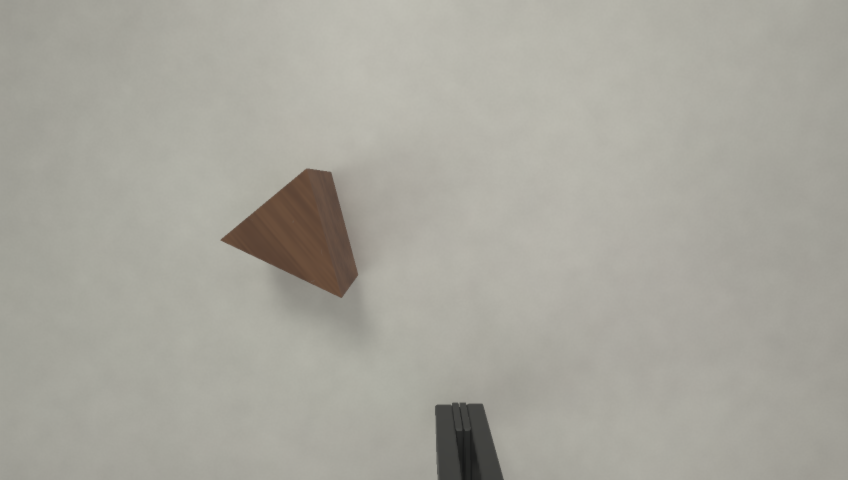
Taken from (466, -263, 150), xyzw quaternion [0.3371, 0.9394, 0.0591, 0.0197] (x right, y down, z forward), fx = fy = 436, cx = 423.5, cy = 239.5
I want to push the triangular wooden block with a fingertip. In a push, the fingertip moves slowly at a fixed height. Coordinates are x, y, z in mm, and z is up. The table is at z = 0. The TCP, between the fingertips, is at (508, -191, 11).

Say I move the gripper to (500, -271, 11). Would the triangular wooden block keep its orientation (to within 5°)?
No.

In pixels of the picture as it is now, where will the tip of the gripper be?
(324, 234)
